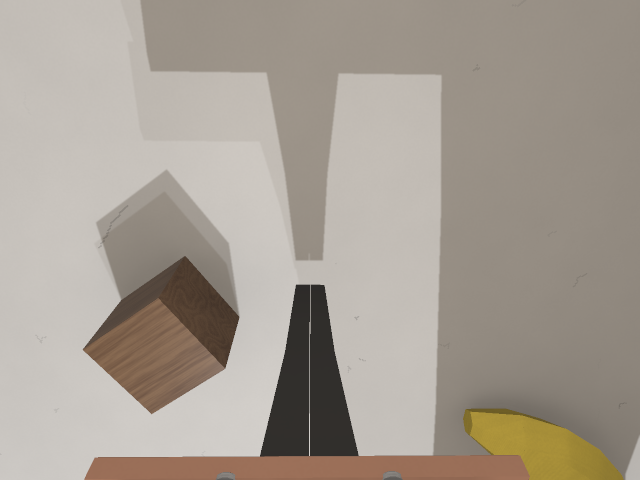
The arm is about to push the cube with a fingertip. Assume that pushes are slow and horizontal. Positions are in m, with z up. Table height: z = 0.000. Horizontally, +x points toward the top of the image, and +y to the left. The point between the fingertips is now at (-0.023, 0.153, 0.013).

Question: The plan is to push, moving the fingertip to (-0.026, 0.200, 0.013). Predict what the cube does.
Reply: It slides, and turns counterclockwise by about 10° (seen from above).
